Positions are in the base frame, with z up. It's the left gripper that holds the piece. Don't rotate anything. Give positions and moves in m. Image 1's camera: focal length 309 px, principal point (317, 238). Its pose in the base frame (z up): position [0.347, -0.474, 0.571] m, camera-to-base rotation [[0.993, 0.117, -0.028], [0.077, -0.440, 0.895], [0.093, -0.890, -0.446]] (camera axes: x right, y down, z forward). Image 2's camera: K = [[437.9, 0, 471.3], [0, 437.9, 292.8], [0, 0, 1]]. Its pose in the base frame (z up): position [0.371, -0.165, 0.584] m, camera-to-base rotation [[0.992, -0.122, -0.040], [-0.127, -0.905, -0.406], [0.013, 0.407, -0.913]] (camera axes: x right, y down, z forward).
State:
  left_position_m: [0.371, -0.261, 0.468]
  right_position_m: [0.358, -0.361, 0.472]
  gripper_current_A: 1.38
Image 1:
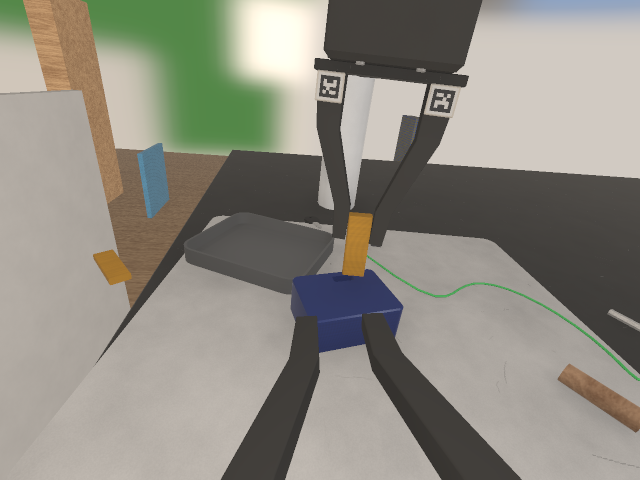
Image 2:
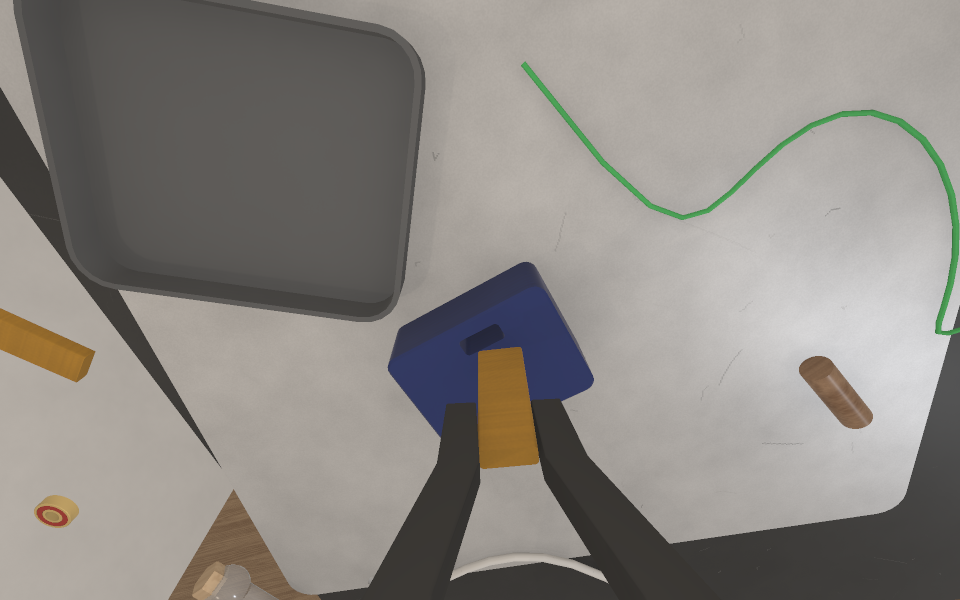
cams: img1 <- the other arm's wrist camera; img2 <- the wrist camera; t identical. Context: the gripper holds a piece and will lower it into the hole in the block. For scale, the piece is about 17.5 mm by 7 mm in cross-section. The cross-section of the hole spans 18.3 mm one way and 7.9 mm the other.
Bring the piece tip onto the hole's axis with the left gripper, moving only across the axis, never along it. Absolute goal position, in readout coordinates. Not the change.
[0.364, -0.257, 0.468]
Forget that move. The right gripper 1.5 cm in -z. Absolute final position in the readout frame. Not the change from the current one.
[0.358, -0.361, 0.457]
